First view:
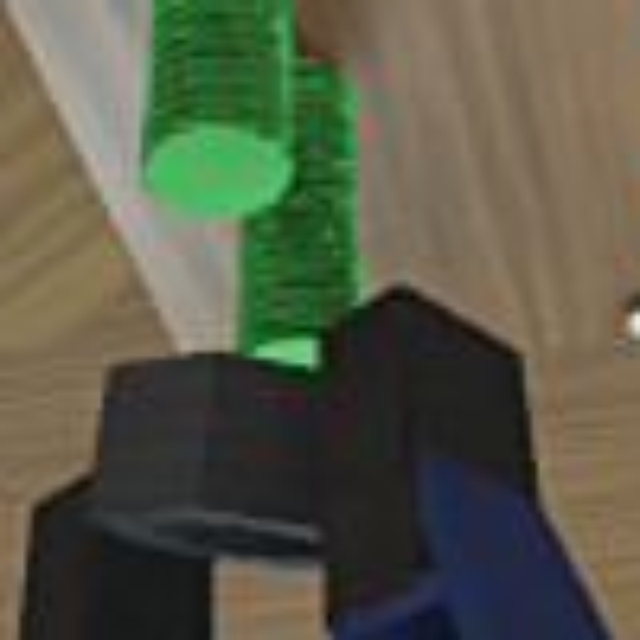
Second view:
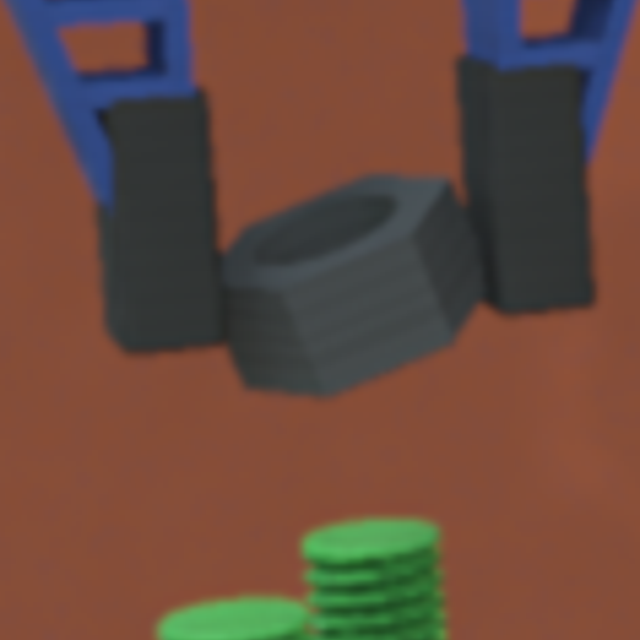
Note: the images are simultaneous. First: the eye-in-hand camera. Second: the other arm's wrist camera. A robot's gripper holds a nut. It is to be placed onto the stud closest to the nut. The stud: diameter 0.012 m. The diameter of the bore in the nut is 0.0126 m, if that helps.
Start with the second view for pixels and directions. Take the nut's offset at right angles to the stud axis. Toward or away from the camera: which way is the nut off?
Toward the camera
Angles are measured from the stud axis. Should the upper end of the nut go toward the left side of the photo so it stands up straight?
No
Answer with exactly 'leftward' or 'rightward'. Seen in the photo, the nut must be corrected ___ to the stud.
leftward
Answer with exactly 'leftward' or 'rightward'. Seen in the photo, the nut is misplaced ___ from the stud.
rightward
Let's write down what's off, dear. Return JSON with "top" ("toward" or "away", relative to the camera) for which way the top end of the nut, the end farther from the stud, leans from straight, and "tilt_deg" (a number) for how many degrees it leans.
{"top": "toward", "tilt_deg": 12}
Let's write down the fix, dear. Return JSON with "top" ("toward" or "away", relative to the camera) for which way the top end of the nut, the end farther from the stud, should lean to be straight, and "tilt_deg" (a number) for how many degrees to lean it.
{"top": "away", "tilt_deg": 12}
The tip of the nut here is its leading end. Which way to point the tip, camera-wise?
Toward the camera.
